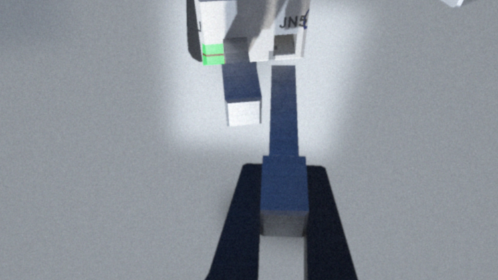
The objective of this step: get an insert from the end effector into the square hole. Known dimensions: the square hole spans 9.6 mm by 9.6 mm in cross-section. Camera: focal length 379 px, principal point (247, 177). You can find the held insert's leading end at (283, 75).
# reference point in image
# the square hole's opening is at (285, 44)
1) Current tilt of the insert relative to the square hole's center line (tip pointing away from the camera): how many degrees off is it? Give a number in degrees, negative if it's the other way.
5

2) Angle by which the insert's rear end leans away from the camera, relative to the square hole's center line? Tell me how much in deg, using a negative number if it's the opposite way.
-5

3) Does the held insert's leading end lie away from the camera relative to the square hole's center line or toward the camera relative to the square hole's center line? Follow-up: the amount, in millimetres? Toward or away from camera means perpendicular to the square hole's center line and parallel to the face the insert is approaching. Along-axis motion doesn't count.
Away, 0.6 mm

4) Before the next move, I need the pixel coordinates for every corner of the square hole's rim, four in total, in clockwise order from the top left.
(274, 35), (297, 33), (295, 53), (273, 55)

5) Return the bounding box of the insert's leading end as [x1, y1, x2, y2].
[271, 64, 295, 84]

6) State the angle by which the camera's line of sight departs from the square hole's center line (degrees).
36 degrees

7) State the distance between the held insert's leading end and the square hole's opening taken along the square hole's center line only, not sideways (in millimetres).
17.5 mm

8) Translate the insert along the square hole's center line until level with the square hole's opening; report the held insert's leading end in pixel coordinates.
(276, 48)
